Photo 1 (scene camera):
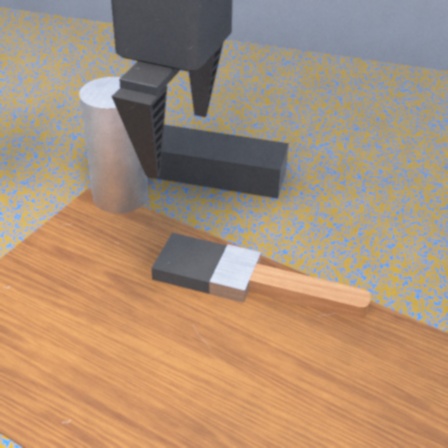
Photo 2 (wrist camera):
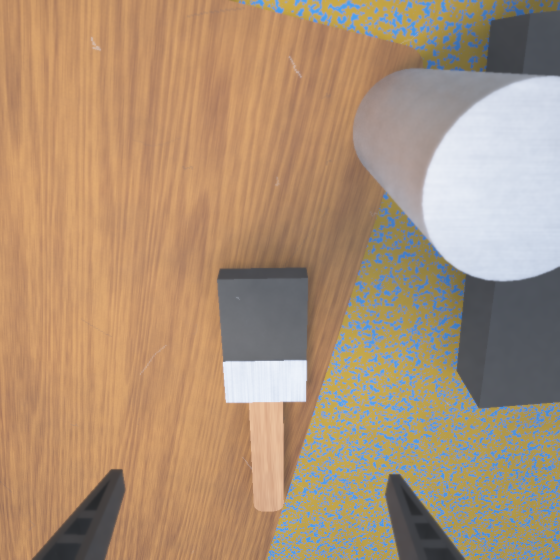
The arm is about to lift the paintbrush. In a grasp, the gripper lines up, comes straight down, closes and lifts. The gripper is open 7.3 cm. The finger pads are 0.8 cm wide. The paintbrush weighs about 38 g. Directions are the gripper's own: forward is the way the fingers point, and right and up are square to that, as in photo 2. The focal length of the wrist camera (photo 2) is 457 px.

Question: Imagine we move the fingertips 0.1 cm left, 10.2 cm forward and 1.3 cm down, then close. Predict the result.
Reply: It's held firmly, and lifts cleanly.

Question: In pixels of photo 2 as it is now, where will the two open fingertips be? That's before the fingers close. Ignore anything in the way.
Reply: [184, 325] and [333, 329]

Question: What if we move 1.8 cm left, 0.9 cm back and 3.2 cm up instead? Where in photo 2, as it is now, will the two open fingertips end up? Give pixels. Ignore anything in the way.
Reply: [18, 411] and [339, 418]

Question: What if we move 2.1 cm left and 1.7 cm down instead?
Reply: [55, 518] and [307, 522]
